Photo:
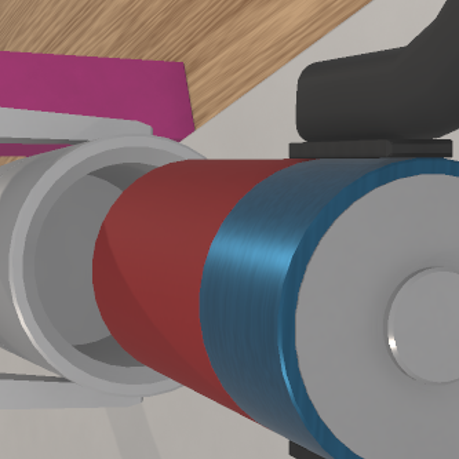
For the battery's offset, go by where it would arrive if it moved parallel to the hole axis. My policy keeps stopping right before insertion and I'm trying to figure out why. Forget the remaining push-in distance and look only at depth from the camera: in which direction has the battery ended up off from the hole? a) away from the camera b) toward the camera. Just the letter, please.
a
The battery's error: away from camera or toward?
Away from the camera.
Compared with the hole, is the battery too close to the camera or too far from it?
Too far
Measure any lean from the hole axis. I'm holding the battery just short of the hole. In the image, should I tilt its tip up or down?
Down
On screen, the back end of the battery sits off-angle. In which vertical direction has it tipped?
Down
